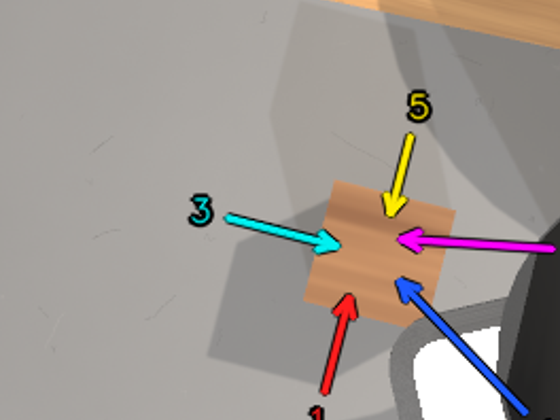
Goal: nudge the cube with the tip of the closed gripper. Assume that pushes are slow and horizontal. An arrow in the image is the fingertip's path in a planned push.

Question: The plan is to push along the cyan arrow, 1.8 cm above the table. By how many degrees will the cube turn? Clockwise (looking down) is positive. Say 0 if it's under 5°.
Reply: 0
